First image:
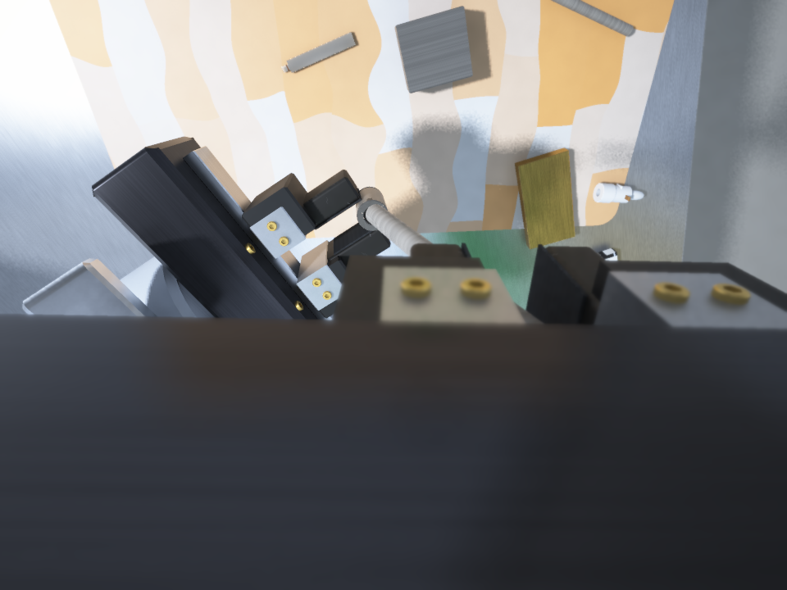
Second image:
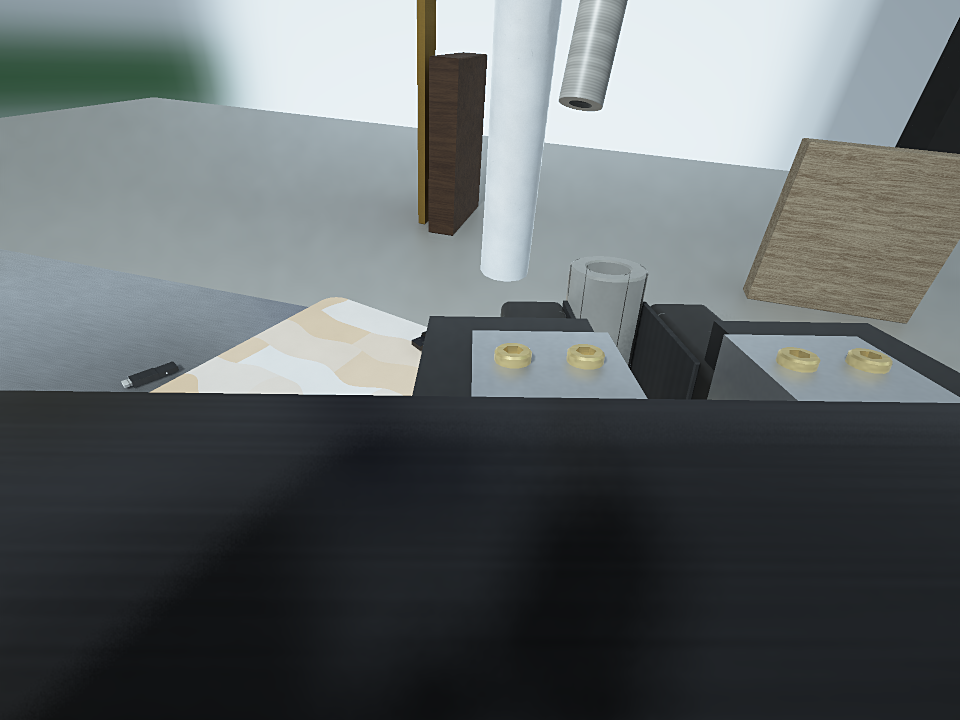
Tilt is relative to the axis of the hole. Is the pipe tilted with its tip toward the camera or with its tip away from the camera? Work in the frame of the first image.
It's tilted 4° with its tip toward the camera.

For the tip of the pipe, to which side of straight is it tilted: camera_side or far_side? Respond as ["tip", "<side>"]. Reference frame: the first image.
["tip", "camera_side"]

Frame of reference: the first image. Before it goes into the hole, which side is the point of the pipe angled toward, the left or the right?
It's angled toward the left.

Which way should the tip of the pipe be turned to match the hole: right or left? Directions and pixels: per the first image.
Right

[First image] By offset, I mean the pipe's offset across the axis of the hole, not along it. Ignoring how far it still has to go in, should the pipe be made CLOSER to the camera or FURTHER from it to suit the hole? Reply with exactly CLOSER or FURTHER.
FURTHER
